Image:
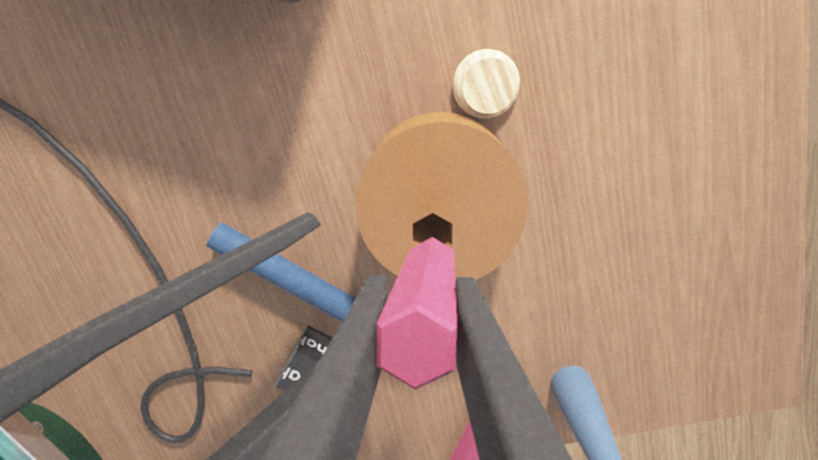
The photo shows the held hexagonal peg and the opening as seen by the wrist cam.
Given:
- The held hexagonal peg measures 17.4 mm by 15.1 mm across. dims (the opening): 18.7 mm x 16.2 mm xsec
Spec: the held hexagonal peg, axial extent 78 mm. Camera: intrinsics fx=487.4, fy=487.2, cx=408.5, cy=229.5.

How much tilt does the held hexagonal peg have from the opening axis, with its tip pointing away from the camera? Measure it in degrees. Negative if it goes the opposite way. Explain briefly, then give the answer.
If it were straight, the held hexagonal peg would be seen about 23° from end-on
It's seen about 12° from end-on
Its tail end leans 23 - 12 = 11° toward the camera, so its tip points away from the camera
Final answer: 11
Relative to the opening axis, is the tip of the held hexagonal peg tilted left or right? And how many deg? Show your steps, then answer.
Tip at [431, 261]
50 mm back along its center line: [423, 305]
If it were straight, that would be at [433, 339]
The difference has a component of 8.9 px left
At about 4.04 px/mm, that's 8.9 / 4.04 = 2.2 mm
Its tail end leans asin(2.2 / 50) = 3° that way, so its tip points right
Final answer: 3 degrees right
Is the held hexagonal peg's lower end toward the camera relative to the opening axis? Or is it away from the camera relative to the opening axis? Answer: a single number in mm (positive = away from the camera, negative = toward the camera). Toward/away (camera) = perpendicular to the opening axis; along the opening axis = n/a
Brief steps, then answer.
Tip at [431, 261], opening at [432, 234]
Gap along the axis ≈ 30.2 mm
Pushed straight in, it lands at [430, 232]
Its miss has a component of 1.7 px toward the camera
Scale that way ≈ 2.33 px/mm
Offset = 1.7 / 2.33 = 0.7 mm
Final answer: -0.7
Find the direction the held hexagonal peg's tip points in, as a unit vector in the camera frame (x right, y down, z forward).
[0.08, -0.15, 0.99]
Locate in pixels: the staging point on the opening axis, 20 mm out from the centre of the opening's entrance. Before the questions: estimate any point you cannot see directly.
[433, 252]
